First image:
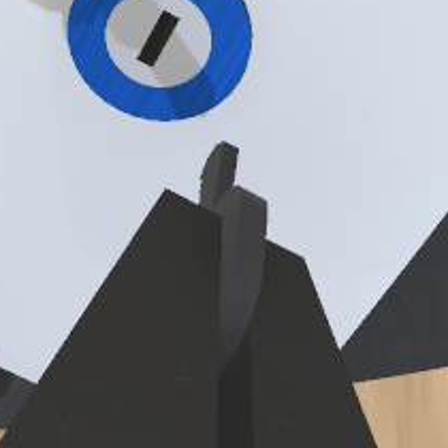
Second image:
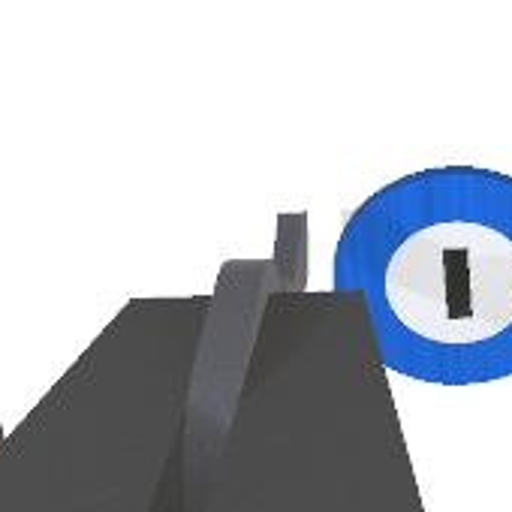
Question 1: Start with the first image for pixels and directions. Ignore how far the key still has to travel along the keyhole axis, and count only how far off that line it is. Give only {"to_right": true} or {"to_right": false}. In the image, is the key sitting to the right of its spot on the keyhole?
{"to_right": true}
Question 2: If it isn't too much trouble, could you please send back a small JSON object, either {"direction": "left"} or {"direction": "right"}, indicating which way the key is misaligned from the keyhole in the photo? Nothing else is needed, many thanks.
{"direction": "right"}
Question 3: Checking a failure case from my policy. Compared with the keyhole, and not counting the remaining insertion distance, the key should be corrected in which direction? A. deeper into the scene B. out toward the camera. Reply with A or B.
B
